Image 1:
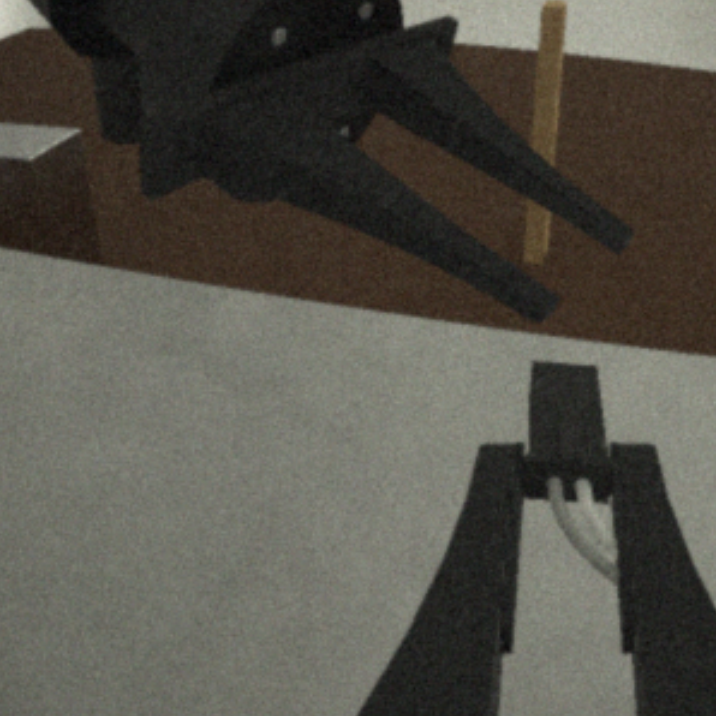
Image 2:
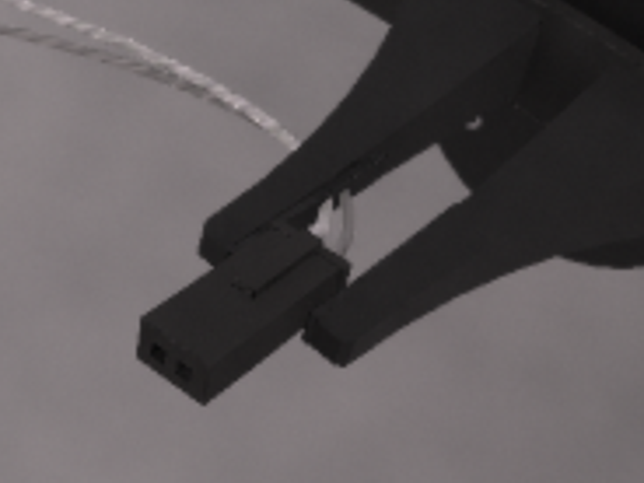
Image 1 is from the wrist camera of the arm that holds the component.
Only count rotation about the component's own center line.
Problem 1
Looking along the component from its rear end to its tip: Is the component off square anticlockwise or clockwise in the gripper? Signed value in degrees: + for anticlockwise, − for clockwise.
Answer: -6.2
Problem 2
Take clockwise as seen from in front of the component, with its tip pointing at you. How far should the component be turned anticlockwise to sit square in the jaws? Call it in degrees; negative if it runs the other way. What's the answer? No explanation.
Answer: -6.2
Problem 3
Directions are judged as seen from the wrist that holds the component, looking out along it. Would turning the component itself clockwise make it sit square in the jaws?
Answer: No
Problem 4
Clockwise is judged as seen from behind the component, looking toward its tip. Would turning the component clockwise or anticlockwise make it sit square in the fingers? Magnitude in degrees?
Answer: Anticlockwise, 6.2°
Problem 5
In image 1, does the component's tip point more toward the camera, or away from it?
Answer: Away
